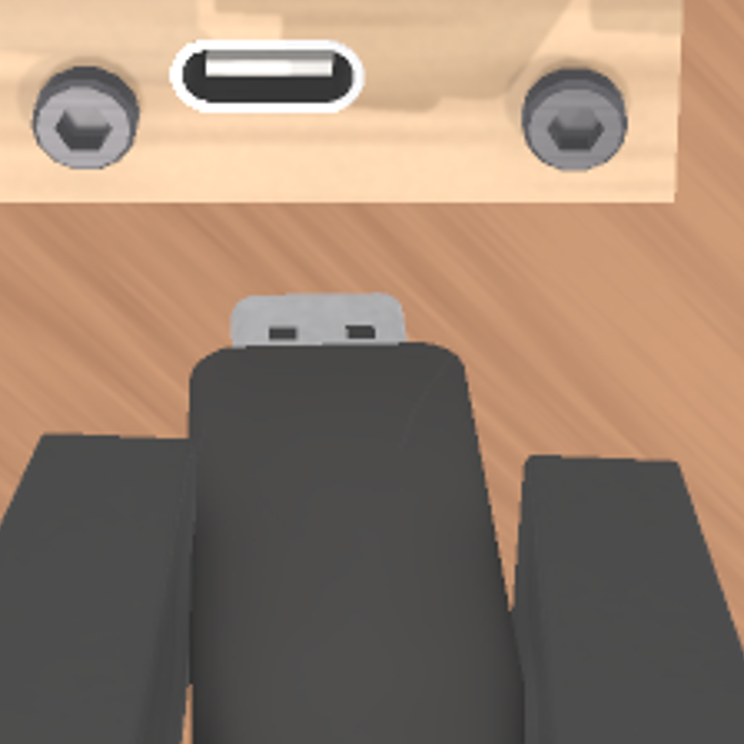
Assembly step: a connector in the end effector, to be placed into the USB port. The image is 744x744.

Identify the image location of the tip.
(316, 312)
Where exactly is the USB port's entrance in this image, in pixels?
(267, 75)
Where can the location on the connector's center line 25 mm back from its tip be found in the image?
(355, 706)
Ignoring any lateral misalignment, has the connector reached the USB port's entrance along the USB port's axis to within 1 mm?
No
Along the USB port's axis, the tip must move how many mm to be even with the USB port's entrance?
11.9 mm
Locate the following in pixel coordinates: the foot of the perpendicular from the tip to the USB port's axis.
(249, 202)
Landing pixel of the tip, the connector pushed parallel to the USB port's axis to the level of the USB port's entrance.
(328, 178)
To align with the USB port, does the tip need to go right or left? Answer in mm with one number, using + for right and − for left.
-3.8
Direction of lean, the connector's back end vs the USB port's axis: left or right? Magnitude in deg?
Right, 6 degrees
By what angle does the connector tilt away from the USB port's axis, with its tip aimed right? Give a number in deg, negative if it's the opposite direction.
-6
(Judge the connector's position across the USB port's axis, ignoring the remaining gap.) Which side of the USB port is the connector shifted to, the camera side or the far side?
The far side, 5.8 mm.
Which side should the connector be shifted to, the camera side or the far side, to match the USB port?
The camera side, 5.8 mm.
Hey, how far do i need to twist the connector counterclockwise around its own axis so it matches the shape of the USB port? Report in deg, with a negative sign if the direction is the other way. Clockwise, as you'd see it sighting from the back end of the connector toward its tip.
+3
